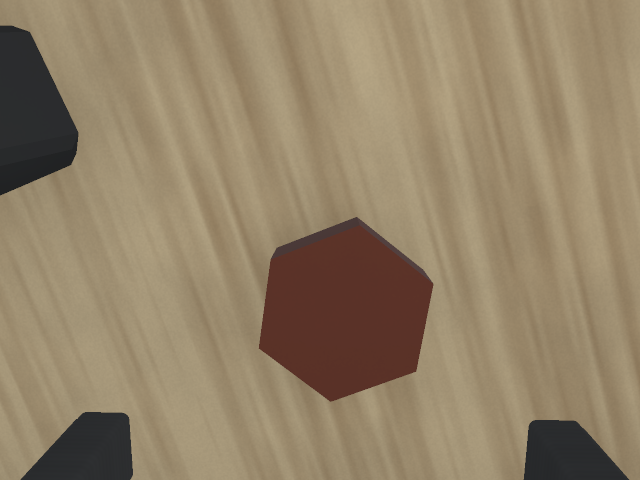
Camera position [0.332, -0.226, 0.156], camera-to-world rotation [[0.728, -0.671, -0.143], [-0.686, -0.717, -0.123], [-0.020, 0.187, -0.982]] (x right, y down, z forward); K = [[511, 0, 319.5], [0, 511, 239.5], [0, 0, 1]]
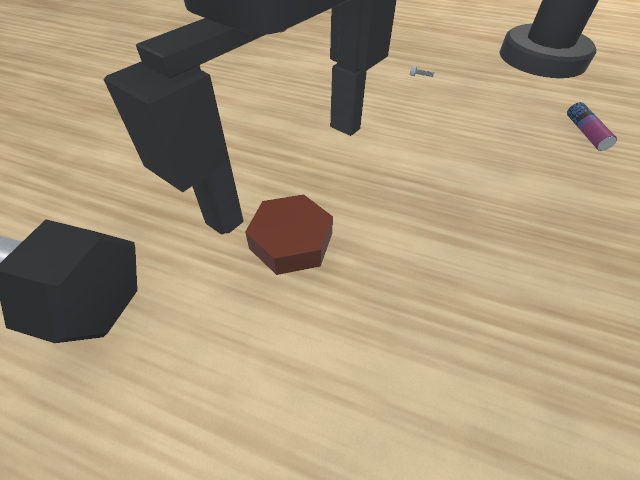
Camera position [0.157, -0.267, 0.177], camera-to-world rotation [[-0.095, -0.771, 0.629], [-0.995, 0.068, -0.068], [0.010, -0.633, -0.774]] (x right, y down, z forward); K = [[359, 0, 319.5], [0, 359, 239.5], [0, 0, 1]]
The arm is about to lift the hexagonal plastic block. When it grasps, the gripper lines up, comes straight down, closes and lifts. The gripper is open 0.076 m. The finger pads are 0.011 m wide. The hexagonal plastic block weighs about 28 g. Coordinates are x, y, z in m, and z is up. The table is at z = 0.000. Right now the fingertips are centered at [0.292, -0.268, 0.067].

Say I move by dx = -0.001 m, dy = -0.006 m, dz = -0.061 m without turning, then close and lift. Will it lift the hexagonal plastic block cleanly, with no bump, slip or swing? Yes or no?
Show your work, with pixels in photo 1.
Open fingertips: [217, 345] and [461, 349]
Their height above the table: 0.006 m
Way in: clear.
The fingers overlap it by 0.010 m from their tips.
Width at the pads: 0.046 m
Once gripped, the pads press on it head-on.
Weight: about 28 g
Center of mass: [344, 307], 0.014 m horizontally from the middle of where it's gripped
The pads can hold that.
Answer: Yes
